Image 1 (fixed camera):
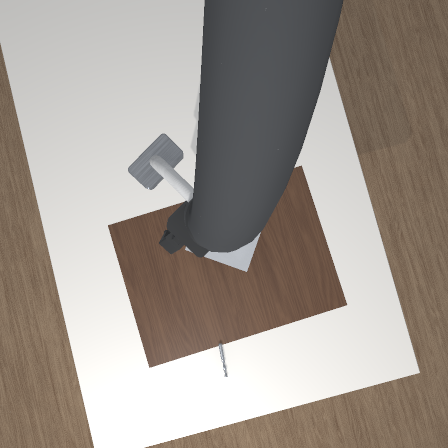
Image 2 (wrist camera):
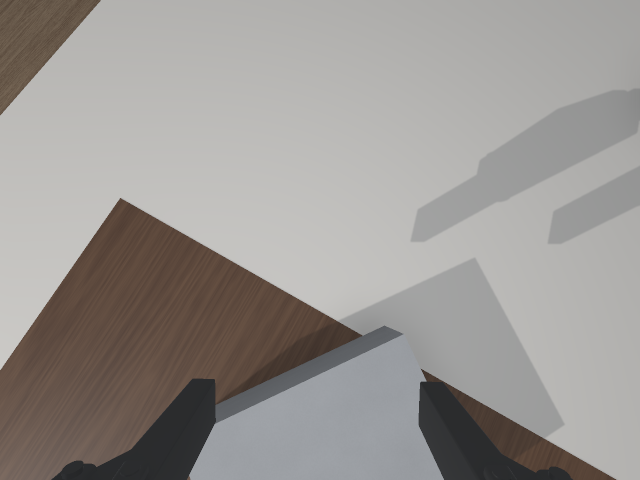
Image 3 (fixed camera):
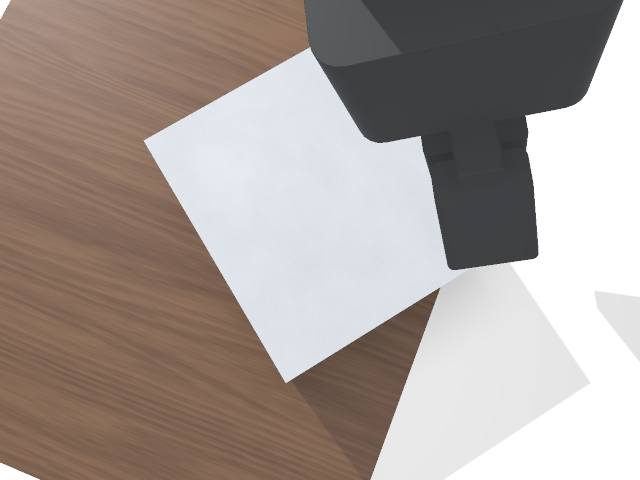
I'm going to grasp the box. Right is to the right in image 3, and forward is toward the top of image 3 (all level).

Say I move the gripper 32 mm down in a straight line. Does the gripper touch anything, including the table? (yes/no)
no
